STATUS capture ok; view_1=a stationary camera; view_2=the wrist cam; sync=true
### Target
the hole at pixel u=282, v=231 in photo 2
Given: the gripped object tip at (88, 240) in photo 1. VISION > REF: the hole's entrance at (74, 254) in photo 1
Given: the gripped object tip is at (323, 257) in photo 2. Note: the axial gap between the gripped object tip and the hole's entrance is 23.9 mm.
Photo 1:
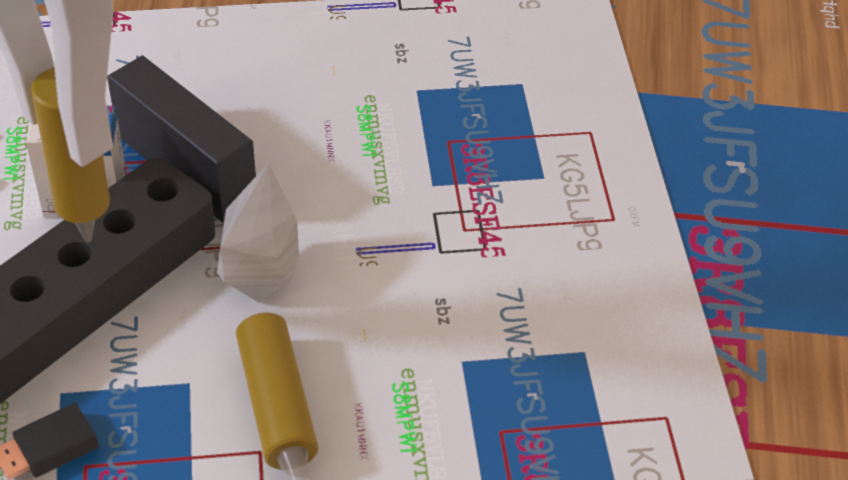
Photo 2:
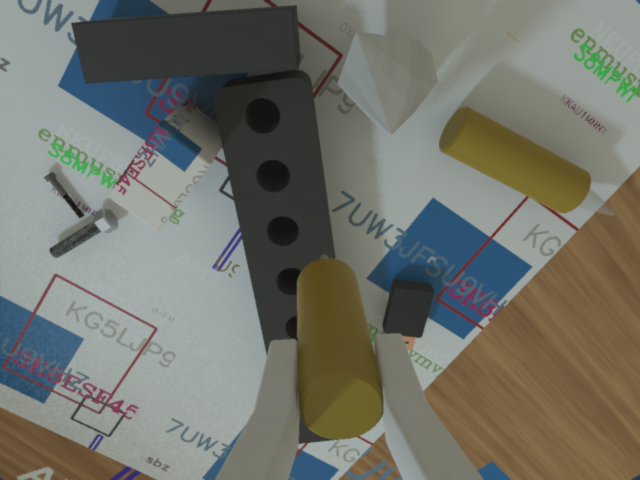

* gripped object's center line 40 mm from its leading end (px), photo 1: (76, 170)
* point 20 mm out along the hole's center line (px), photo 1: (67, 221)
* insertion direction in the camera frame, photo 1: [-0.03, 0.66, 0.75]
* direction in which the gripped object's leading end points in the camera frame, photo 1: [-0.06, 0.64, 0.77]
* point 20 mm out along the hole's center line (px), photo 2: (280, 251)
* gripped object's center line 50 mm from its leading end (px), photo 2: (332, 330)
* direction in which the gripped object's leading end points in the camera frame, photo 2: [-0.05, -0.40, 0.91]
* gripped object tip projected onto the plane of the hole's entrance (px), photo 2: (322, 232)
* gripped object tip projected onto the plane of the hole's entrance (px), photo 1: (96, 279)

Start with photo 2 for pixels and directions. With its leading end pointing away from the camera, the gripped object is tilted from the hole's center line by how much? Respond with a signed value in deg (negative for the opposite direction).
0

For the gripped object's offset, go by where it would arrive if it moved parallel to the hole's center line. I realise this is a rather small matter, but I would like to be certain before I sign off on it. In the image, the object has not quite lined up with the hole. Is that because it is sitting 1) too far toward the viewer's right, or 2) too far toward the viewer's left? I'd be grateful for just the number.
1

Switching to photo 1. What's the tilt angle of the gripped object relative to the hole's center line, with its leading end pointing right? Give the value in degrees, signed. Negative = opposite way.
-1

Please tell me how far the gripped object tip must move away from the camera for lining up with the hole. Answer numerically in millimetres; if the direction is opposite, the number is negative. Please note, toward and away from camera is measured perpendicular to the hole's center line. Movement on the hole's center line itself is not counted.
15.4
